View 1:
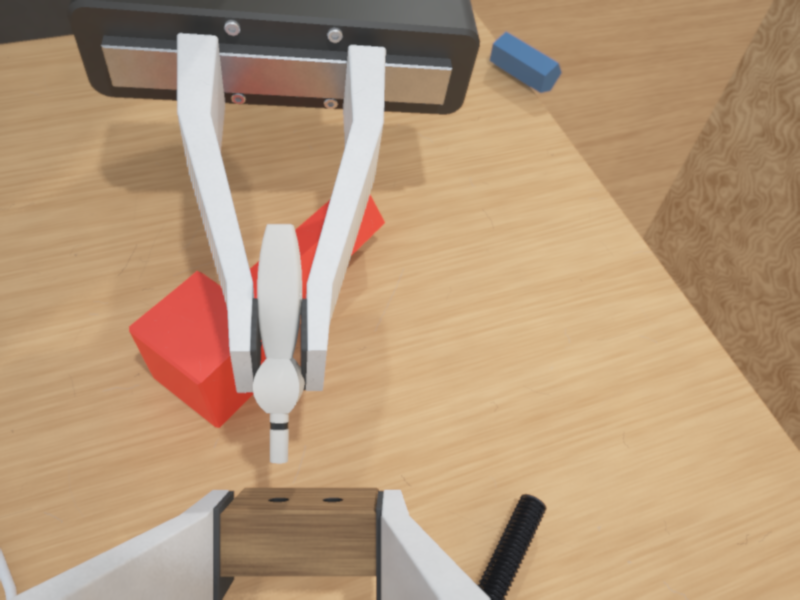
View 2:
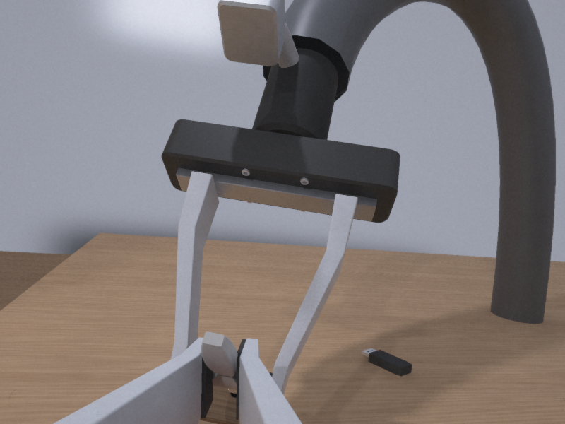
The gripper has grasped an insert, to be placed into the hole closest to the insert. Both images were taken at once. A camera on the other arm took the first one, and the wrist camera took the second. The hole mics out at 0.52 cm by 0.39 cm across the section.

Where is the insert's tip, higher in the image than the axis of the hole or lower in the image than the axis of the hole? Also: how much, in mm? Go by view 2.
0.0 mm
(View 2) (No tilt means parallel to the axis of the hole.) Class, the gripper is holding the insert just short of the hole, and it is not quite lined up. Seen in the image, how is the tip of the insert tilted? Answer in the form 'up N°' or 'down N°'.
down 5°
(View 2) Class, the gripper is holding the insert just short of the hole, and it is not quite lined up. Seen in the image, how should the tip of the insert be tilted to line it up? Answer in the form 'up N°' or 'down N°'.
up 5°
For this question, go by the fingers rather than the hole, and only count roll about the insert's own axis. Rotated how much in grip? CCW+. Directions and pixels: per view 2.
-9°
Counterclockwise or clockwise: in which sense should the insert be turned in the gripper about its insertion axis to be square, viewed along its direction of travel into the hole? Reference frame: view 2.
Counterclockwise
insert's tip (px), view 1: (279, 461)
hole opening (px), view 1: (278, 499)
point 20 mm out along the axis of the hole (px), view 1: (279, 422)
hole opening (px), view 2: (236, 392)
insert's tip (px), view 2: (234, 388)
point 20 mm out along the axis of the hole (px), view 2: (231, 384)
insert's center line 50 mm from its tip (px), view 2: (218, 350)
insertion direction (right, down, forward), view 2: [0.02, 0.51, 0.86]
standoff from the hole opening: 10.0 mm
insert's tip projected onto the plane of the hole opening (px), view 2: (236, 392)
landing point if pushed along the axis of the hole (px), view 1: (278, 499)
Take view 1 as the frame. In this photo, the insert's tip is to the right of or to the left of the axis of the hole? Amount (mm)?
0.0 mm
